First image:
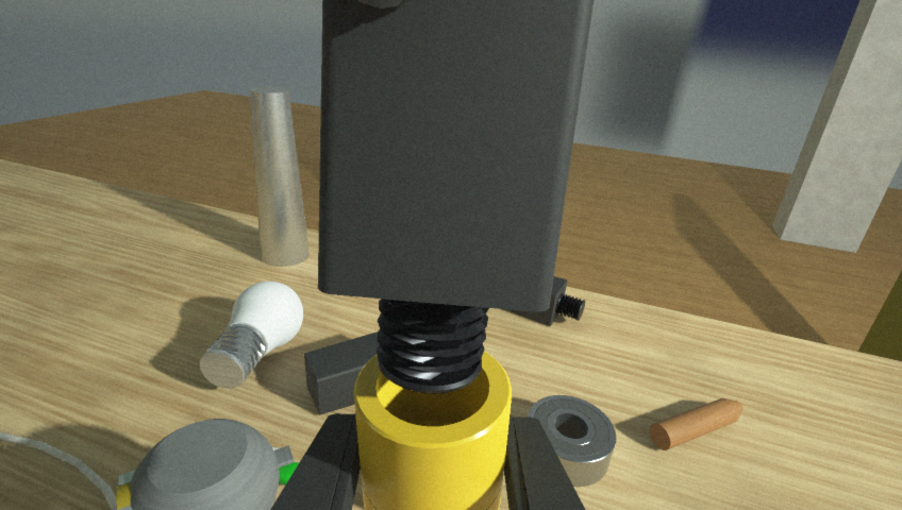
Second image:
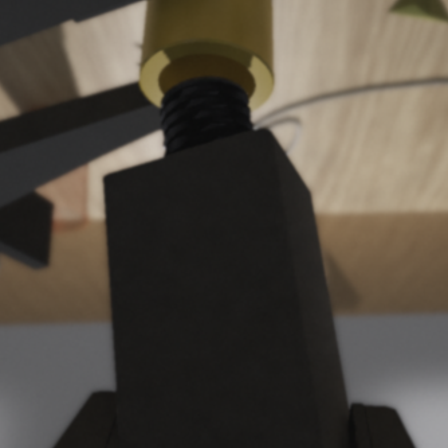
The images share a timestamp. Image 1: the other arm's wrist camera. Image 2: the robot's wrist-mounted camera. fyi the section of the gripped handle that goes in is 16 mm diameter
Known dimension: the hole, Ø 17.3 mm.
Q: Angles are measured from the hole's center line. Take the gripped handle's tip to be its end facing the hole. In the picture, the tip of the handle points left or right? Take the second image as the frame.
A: left
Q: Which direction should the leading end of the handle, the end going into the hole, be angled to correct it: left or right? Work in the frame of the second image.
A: right
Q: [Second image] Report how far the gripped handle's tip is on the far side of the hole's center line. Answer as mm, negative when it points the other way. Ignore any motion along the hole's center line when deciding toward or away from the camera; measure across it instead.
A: -0.4
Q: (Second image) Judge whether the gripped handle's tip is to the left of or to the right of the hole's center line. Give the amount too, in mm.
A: 0.4 mm left
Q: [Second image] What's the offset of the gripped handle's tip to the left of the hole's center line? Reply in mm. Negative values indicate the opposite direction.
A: 0.4
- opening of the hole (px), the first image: [433, 383]
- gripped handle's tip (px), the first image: [429, 364]
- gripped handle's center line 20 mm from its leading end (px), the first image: [439, 237]
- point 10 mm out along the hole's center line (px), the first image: [433, 329]
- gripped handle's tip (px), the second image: [204, 101]
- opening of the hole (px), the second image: [207, 85]
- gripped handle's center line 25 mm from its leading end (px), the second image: [221, 234]
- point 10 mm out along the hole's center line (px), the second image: [205, 133]
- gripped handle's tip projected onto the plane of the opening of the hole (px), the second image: [205, 83]
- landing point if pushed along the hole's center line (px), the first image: [429, 383]
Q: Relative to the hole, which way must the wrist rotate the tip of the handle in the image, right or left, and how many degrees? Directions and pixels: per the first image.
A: Right, 3.9 degrees
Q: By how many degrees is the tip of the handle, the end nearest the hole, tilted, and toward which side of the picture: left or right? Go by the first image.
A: 3.9° to the left
